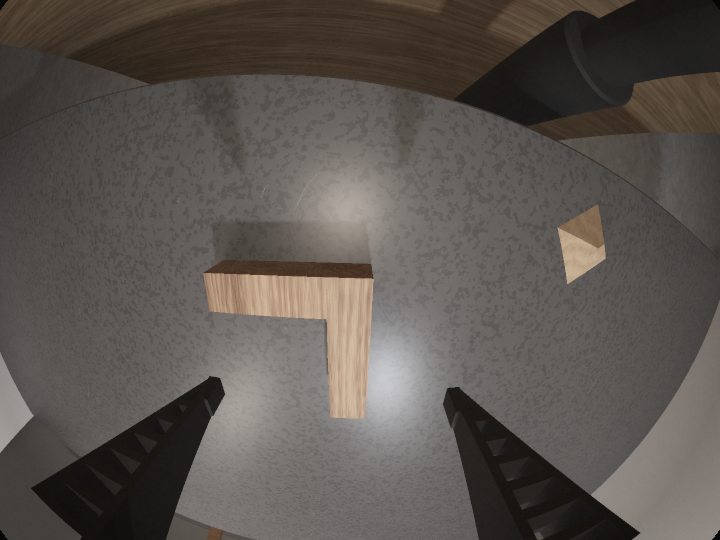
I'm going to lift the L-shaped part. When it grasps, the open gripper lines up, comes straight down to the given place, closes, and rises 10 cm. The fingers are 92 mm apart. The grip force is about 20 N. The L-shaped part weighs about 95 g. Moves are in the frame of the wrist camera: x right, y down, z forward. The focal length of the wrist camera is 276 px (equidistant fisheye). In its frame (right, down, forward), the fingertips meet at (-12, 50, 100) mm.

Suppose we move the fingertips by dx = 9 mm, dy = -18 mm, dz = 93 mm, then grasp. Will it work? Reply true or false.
true

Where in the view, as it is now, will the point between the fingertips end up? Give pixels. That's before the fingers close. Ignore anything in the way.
(355, 315)

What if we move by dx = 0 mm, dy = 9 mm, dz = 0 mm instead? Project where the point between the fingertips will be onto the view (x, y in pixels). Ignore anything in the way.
(330, 416)

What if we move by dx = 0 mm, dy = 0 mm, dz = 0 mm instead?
(330, 397)

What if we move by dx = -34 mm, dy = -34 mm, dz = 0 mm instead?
(242, 310)

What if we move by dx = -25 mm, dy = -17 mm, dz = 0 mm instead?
(265, 353)
